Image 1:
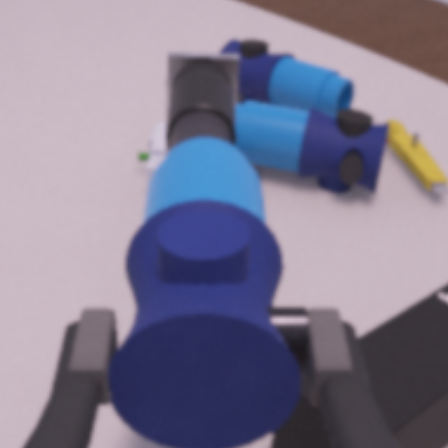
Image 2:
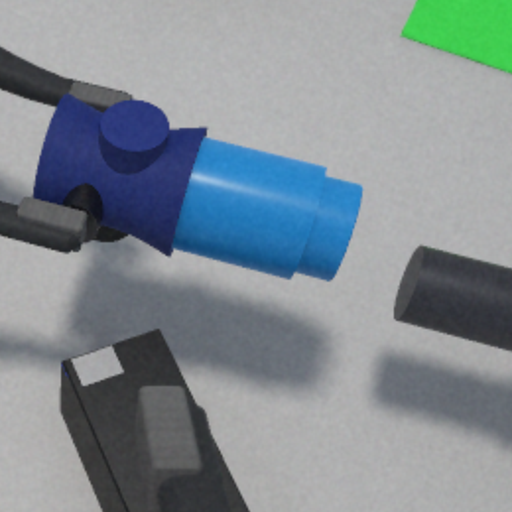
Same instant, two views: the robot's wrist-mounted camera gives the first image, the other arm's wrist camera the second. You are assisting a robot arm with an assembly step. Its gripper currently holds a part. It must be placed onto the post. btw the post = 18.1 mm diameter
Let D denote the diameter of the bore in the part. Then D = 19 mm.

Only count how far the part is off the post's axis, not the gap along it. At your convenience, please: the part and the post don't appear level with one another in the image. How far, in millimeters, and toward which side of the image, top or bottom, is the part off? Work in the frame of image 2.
Toward the top, 7 mm
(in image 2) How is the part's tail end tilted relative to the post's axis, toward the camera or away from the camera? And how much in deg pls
0.0°
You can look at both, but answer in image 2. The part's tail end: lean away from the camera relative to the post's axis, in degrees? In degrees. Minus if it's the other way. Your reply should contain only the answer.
0.0
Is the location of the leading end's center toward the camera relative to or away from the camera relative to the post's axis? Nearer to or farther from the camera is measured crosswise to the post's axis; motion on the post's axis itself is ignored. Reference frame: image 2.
toward
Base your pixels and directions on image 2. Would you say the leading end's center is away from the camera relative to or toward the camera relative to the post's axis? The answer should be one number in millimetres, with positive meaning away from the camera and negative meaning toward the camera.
-11
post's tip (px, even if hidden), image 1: (199, 191)
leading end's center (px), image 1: (204, 180)
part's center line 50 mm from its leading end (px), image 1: (203, 314)
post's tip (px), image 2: (408, 283)
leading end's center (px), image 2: (345, 233)
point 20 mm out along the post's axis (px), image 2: (322, 260)
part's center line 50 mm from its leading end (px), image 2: (129, 178)
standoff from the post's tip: 18 mm
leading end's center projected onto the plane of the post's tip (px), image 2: (428, 254)
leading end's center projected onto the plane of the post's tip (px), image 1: (205, 147)
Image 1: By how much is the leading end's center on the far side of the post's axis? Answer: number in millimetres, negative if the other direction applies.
-13
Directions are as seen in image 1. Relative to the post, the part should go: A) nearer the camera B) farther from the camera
B
